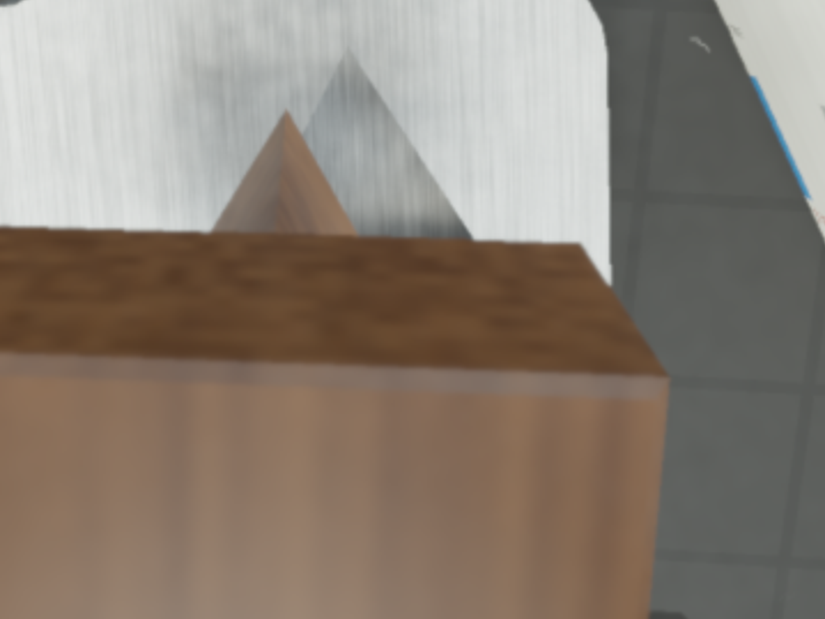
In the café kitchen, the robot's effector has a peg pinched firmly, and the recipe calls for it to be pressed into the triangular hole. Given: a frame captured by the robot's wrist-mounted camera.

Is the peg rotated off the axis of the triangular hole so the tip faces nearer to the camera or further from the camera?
nearer

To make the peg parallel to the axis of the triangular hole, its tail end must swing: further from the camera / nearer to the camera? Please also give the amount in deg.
2° nearer

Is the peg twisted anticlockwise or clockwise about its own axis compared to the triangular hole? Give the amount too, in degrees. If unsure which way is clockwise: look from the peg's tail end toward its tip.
4° clockwise

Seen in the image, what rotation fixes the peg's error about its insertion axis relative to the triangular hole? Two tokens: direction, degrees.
anticlockwise 4

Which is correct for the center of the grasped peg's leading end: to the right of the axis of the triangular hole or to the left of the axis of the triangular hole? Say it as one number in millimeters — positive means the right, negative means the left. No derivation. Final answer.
-11

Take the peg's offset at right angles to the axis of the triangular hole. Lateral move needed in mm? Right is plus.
11 mm
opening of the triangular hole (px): (356, 212)
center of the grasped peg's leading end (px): (283, 262)
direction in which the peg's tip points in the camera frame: [0.05, -0.20, 0.98]
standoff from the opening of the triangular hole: 23 mm
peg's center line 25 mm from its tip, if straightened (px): (285, 334)
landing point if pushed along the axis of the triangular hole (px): (281, 213)
